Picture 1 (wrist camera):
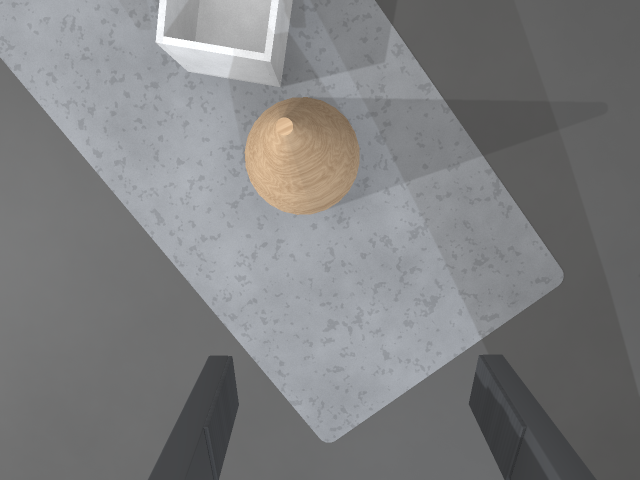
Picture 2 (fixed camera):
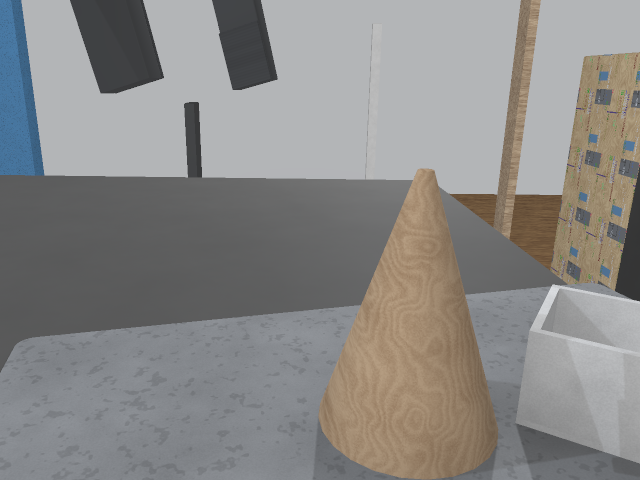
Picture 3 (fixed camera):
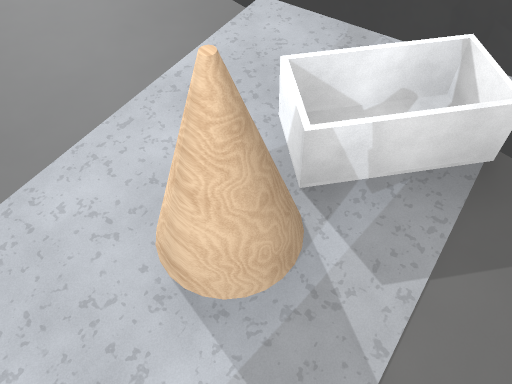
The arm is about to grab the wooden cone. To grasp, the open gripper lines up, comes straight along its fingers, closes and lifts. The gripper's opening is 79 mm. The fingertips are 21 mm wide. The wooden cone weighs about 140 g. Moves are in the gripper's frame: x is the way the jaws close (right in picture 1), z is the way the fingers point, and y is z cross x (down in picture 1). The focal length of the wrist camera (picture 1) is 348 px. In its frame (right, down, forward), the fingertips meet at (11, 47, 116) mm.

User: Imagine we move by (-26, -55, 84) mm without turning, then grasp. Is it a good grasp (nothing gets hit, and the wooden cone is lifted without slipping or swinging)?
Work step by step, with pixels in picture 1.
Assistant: Open fingertips: (210, 167) and (369, 165)
Their height above the table: 81 mm
Way in: clear.
The fingers overlap it by 20 mm from their tips.
Width at the pads: 27 mm
Once gripped, the pads press on it about 25° from head-on.
Weight: about 140 g
Center of mass: (299, 152)
The pads can hold that.
Answer: Yes
